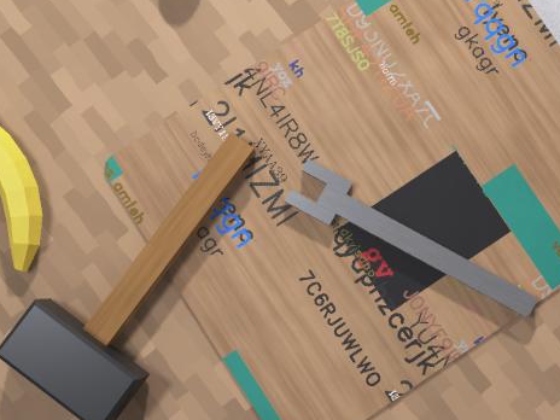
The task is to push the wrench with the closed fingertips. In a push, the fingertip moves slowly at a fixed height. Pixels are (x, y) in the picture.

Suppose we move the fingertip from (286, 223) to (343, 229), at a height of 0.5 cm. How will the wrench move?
It slides along with almost no turn.
